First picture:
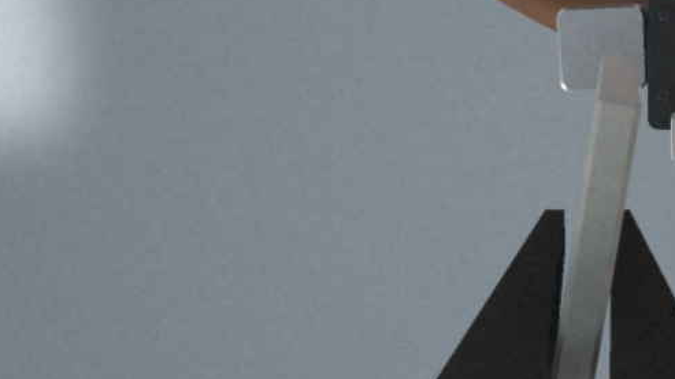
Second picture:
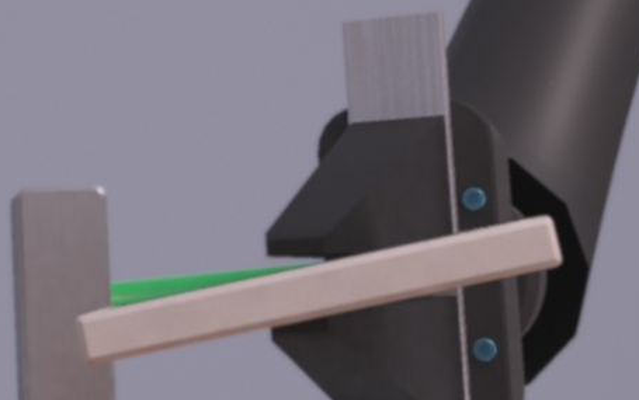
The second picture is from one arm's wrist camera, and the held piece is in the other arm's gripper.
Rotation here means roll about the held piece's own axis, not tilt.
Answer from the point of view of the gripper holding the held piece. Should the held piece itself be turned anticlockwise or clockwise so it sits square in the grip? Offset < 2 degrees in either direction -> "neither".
Anticlockwise
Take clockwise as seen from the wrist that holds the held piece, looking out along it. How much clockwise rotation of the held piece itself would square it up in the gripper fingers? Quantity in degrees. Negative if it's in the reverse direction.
-9
